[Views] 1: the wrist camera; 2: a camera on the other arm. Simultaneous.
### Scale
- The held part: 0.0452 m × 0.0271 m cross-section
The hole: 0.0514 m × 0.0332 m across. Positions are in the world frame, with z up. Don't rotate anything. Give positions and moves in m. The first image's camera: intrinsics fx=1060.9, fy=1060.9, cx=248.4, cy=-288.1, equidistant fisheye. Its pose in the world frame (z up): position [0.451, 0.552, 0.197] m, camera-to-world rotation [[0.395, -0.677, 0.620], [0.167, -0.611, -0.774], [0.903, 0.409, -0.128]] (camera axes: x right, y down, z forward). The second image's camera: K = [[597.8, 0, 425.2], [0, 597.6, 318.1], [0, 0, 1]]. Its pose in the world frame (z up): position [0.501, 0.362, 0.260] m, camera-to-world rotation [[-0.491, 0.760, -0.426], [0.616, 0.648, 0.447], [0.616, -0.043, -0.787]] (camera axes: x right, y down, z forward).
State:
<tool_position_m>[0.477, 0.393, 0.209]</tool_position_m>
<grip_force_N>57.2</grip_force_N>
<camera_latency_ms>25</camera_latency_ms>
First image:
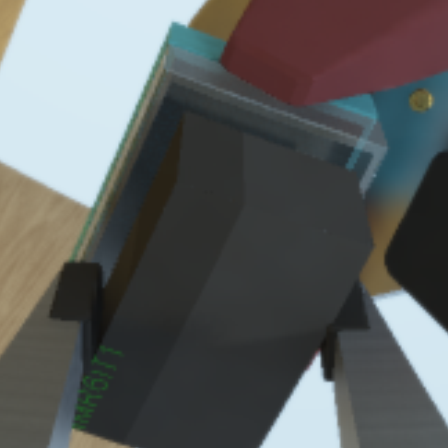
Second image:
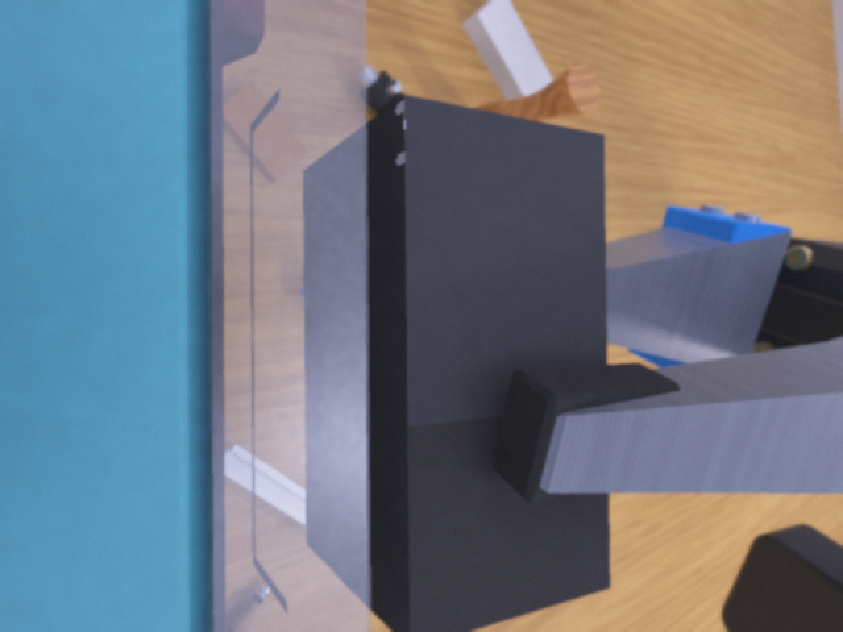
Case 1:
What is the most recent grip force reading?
57.2 N

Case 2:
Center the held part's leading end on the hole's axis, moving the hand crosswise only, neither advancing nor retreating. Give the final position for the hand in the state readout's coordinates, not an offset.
[0.476, 0.392, 0.209]

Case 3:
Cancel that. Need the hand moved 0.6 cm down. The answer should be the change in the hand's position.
[0.000, 0.000, -0.006]
